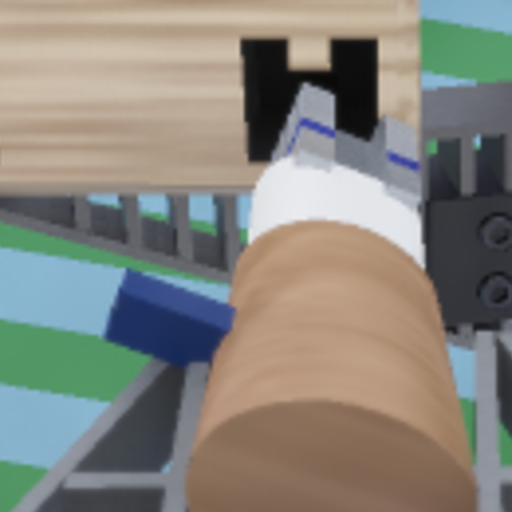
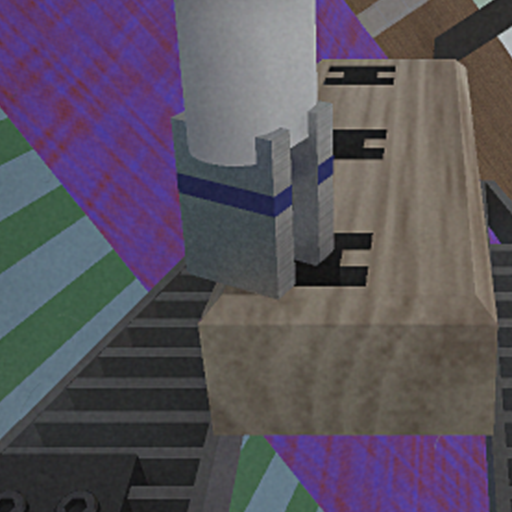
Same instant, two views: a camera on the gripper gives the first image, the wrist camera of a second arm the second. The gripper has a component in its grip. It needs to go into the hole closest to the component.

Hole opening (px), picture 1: (311, 101)
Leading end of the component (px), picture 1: (337, 155)
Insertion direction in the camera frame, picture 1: [-0.02, -0.55, 0.84]
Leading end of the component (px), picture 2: (262, 263)
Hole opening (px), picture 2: (313, 258)
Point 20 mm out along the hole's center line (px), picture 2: (302, 99)
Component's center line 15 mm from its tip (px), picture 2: (256, 146)
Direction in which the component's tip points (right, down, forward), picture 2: [-0.04, 0.87, 0.48]
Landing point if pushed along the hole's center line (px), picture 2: (263, 268)
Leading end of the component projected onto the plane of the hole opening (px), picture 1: (337, 153)
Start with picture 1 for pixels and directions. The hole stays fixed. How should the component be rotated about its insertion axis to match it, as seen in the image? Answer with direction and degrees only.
counterclockwise 24 degrees
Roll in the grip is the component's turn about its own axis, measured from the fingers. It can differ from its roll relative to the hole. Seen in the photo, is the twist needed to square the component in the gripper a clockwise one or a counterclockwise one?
It's a counterclockwise twist.
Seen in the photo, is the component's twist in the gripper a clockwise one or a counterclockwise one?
It's a clockwise twist.
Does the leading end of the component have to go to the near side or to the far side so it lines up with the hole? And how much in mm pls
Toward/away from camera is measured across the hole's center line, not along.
5.2 mm to the near side
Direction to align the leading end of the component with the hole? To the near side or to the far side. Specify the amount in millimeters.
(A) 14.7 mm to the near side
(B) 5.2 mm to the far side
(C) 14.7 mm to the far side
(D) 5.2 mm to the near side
D
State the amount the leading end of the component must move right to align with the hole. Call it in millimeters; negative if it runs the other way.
-3.2
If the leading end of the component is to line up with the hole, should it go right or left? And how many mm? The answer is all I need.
3.2 mm left
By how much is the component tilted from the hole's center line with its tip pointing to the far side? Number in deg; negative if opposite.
3
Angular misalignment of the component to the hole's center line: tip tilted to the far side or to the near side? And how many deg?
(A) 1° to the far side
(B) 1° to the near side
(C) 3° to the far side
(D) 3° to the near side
C
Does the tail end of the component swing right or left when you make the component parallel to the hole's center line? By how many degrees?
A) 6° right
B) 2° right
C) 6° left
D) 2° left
D
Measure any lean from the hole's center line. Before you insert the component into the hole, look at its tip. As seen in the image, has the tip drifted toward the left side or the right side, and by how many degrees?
The left side, 2 degrees
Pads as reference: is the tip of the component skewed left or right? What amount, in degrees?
3° left
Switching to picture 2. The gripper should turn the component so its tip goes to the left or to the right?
So the tip goes to the right.
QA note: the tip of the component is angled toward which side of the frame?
Left
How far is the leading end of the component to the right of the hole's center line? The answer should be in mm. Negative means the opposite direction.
-6.0
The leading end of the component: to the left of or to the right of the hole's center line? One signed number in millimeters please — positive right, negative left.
-6.0
